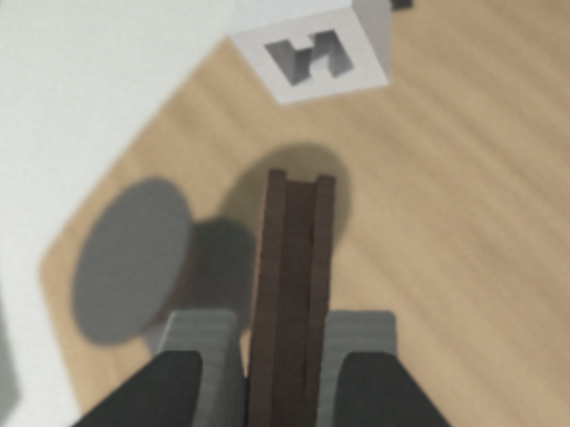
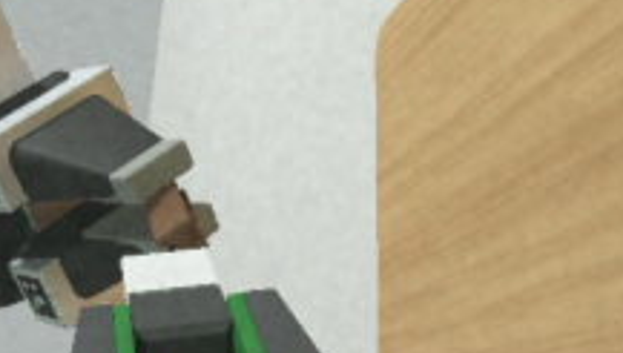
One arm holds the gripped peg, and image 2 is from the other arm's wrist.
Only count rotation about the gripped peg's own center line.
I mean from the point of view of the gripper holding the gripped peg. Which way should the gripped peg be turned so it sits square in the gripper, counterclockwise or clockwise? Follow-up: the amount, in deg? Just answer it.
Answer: Counterclockwise, 14 degrees

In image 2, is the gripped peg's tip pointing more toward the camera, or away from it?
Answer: Toward
